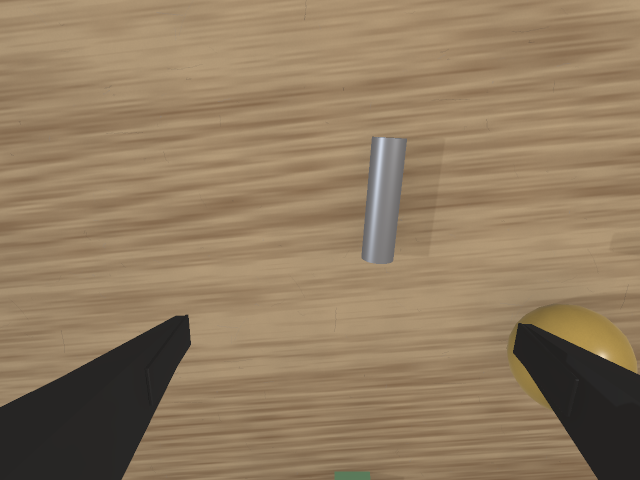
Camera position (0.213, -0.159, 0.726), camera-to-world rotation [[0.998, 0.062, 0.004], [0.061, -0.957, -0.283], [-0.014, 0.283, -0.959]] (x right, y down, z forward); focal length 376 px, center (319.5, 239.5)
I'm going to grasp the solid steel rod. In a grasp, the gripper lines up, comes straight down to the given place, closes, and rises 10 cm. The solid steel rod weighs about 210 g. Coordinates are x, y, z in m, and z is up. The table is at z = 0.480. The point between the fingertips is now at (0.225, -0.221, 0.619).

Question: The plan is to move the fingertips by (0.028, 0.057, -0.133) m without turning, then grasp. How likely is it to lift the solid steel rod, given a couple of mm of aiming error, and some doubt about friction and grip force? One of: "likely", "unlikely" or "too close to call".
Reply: likely

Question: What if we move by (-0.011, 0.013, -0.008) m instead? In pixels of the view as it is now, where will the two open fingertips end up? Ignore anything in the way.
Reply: (164, 280) and (479, 287)

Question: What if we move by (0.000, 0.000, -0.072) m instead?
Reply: (239, 256) and (445, 261)
